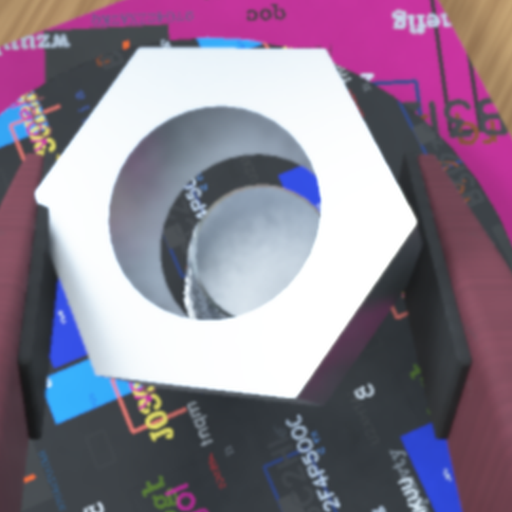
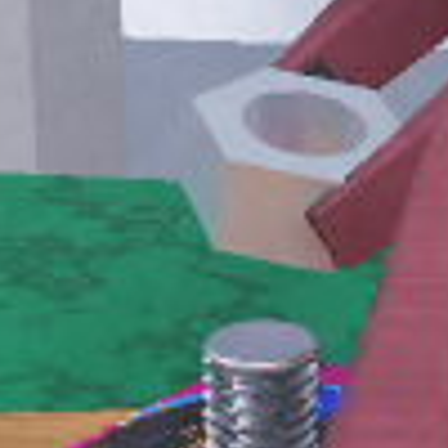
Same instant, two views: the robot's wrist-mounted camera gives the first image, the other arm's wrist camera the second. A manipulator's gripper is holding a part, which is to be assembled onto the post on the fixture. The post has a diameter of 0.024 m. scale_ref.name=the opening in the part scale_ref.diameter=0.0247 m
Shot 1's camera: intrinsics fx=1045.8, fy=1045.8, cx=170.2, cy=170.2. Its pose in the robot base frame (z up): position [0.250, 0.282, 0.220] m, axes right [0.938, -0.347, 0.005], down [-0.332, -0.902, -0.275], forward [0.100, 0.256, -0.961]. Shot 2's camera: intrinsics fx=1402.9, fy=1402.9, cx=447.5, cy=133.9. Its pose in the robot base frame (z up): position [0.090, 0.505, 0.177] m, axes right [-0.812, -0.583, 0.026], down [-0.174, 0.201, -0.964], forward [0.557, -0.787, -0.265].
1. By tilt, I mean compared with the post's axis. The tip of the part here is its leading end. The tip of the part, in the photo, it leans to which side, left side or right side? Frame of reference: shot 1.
right

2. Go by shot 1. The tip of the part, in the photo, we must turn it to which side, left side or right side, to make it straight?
left

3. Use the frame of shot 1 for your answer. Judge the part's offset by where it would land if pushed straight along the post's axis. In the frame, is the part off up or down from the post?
down

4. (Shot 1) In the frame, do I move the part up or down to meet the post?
up

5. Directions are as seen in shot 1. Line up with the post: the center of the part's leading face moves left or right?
right

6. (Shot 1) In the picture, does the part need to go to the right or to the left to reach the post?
It needs to go to the right.

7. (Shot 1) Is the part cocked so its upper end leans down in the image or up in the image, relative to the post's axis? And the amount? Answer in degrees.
down, 0.4 degrees
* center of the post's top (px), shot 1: (264, 254)
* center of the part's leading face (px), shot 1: (251, 245)
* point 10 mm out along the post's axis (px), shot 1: (270, 241)
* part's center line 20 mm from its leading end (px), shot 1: (212, 211)
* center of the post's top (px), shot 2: (260, 341)
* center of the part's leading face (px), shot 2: (290, 209)
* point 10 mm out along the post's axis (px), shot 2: (259, 296)
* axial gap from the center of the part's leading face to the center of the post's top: 29.2 mm
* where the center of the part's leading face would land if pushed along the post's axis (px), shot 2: (290, 344)
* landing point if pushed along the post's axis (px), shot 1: (236, 284)

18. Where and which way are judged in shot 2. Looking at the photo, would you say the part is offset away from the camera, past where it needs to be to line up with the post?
No
